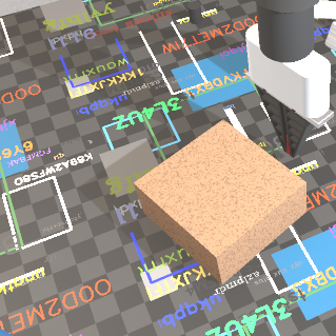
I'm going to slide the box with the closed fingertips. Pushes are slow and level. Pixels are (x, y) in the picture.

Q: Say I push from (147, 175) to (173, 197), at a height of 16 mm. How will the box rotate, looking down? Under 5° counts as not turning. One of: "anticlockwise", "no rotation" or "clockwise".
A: anticlockwise
